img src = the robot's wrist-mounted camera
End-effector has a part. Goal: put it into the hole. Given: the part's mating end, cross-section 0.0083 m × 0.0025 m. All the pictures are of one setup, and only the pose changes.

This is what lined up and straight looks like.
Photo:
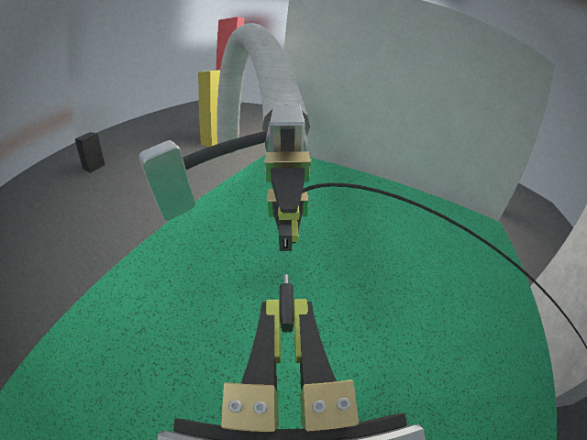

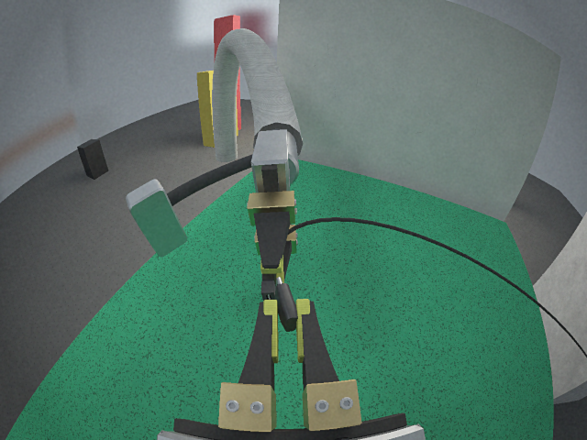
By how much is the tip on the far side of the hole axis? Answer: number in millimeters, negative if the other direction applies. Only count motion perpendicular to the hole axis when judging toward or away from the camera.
-20
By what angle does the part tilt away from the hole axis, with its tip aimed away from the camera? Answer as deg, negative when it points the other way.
13.6
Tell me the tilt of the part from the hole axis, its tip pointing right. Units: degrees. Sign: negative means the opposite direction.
-12.0
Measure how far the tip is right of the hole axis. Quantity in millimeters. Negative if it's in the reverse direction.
5
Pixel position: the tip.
(278, 282)
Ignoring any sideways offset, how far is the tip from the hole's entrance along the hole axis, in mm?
1 mm

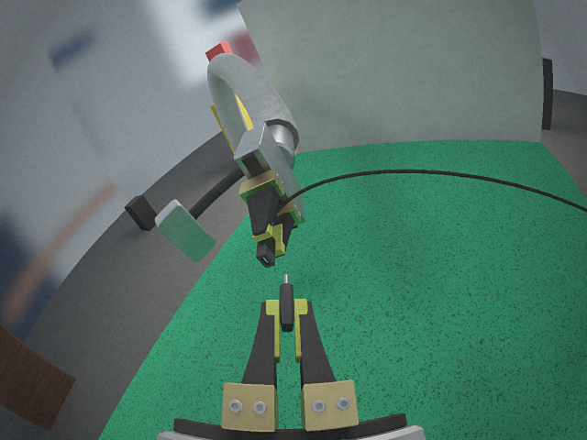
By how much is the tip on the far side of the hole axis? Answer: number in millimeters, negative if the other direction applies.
-22
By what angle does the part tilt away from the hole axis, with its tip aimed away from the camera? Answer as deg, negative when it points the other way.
0.0
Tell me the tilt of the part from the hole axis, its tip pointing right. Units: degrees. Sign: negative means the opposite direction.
0.0
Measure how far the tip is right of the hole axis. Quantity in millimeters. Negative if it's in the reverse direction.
12
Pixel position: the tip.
(286, 278)
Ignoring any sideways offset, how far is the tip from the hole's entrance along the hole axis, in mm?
28 mm

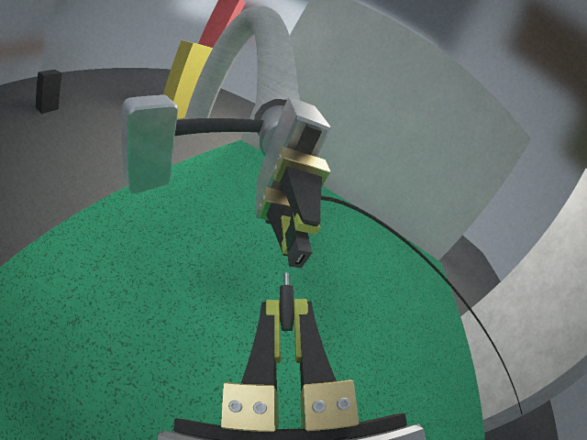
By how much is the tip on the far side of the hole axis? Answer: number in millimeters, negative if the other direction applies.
4
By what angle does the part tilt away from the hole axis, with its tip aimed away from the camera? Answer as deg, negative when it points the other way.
-13.3
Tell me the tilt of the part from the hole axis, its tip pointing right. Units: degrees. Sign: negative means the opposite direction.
6.0
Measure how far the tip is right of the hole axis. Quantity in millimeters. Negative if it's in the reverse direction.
-8
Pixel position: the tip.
(286, 275)
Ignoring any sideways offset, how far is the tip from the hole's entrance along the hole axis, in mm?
6 mm

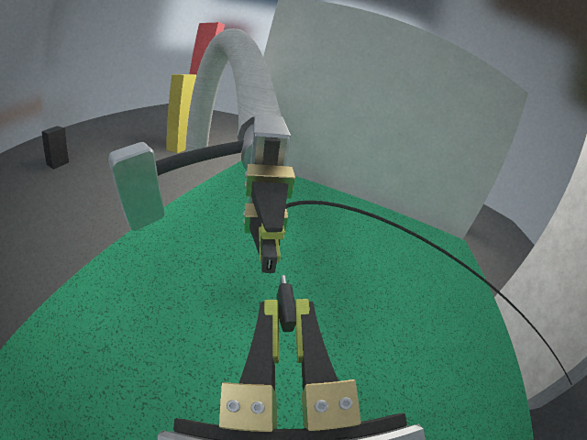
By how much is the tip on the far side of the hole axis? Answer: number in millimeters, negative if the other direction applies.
1
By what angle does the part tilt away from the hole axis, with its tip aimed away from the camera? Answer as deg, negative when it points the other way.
1.7
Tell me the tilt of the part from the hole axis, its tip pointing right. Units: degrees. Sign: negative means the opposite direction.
-0.4
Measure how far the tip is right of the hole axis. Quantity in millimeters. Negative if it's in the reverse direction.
6
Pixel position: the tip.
(282, 280)
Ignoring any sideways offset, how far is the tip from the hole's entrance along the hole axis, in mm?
10 mm

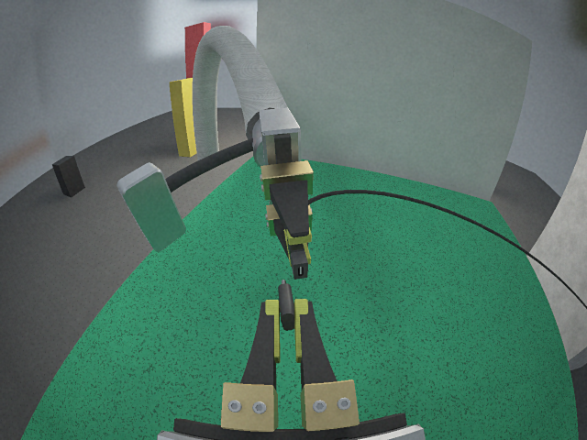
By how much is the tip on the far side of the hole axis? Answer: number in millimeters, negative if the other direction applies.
6
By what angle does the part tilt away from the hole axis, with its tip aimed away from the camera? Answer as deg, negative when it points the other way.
21.4
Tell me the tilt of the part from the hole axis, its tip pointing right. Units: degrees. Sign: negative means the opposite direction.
0.6
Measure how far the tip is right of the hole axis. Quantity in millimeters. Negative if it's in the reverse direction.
-10
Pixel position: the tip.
(284, 285)
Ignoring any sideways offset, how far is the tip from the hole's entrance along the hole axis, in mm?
3 mm

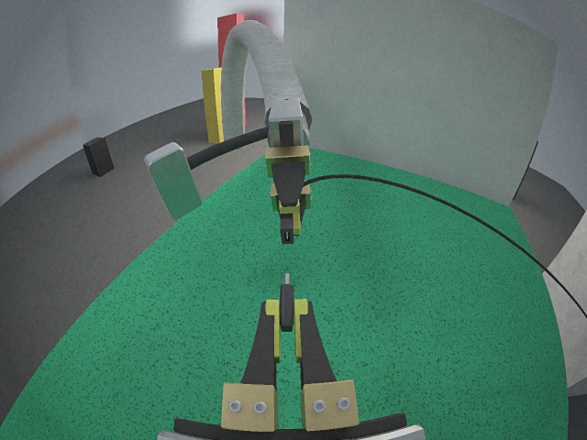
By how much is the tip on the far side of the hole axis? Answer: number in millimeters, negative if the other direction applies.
-2
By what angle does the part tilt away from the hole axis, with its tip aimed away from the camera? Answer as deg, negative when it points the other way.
-4.4
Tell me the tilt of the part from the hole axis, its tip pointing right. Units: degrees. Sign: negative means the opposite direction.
1.4
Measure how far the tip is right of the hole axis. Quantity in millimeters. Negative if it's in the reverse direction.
0
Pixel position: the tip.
(287, 277)
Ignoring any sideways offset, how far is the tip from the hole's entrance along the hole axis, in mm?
30 mm

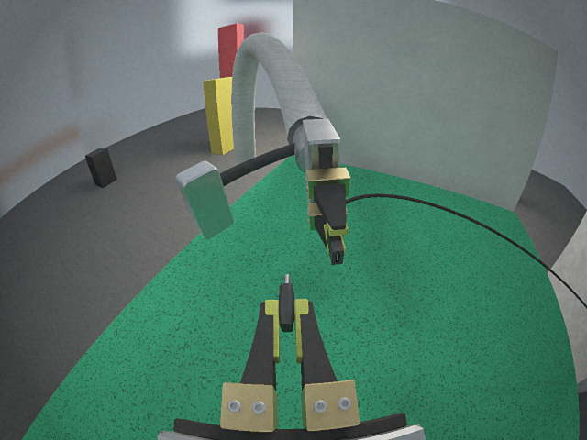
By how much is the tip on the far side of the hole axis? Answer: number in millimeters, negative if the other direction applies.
-18
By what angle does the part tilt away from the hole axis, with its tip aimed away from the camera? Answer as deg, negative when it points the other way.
-0.3
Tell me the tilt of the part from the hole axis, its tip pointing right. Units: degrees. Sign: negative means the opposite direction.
2.5
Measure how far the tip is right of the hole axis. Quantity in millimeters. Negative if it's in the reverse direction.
-29
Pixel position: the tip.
(287, 278)
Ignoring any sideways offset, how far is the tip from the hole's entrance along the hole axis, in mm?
24 mm
